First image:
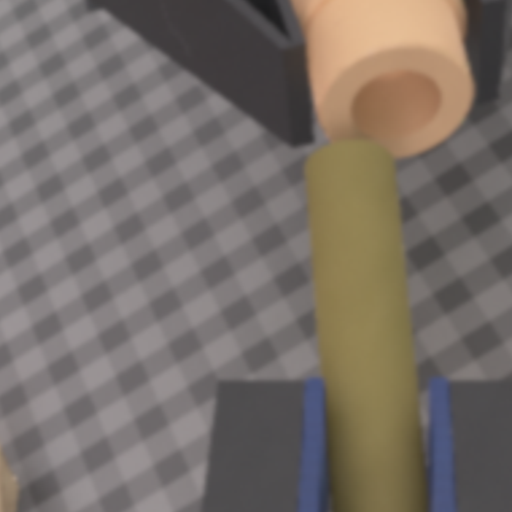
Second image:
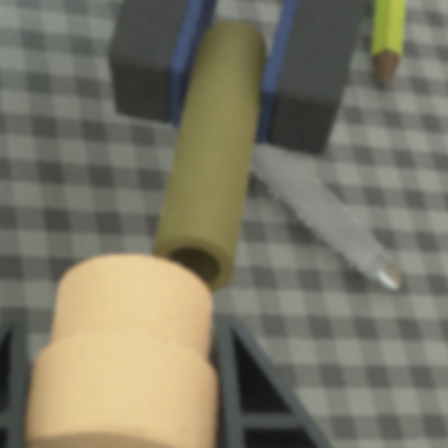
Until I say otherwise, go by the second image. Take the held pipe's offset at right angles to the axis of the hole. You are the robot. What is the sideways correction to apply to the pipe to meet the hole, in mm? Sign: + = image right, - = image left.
-6.9 mm
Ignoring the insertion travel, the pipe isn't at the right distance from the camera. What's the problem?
It's too far from the camera.
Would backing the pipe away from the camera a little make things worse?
Yes
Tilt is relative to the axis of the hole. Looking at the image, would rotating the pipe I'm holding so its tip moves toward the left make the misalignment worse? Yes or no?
Yes
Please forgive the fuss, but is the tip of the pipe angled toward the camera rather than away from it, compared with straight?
Yes
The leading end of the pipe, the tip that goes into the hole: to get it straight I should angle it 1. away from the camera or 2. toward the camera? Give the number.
1
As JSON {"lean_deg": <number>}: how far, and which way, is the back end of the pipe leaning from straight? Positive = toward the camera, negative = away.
{"lean_deg": -9}
